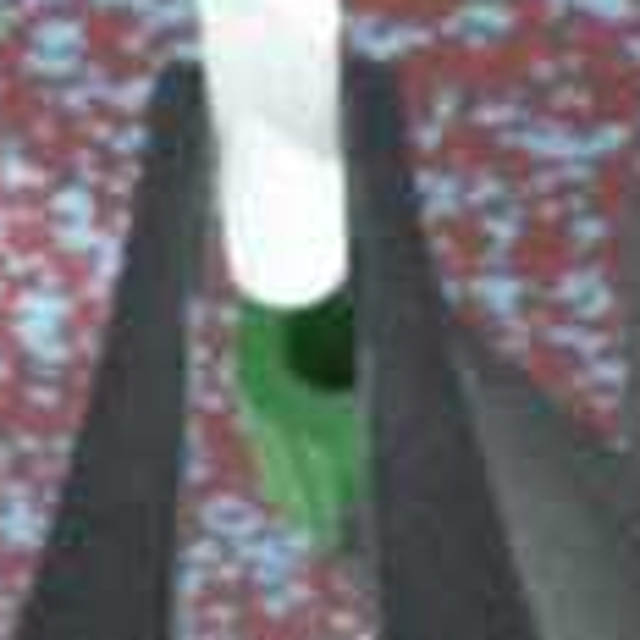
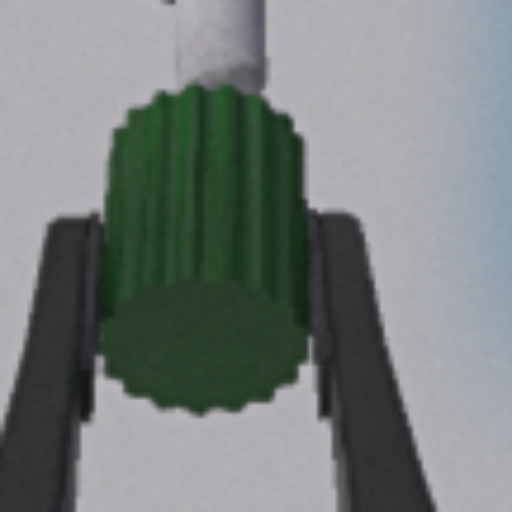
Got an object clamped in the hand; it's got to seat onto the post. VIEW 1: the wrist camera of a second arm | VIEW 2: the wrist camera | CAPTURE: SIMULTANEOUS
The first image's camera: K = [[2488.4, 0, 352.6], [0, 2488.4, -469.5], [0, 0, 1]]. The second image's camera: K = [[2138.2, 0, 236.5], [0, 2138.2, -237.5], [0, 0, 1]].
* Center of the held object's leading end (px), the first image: (337, 338)
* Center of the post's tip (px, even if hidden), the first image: (288, 258)
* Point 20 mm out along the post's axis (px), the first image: (300, 397)
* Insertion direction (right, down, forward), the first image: [-0.02, -0.68, -0.73]
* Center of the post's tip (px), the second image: (221, 89)
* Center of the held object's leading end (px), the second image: (207, 154)
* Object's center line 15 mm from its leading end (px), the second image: (203, 322)
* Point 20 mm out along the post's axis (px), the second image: (225, 317)
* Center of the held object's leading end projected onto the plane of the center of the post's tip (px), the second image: (206, 64)
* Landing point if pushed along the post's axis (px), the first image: (333, 278)
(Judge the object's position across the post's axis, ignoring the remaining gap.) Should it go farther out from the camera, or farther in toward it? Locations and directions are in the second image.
Farther out from the camera, 2.9 mm.
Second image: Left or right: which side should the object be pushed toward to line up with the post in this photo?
right
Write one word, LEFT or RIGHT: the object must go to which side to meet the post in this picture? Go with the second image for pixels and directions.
RIGHT
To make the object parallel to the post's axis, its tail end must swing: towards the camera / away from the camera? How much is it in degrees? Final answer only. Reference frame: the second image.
Away, 5.4°
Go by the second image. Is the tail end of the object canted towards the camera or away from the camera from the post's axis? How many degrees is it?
Towards, 5.4°
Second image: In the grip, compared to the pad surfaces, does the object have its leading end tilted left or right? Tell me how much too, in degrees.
Right, 1.5°
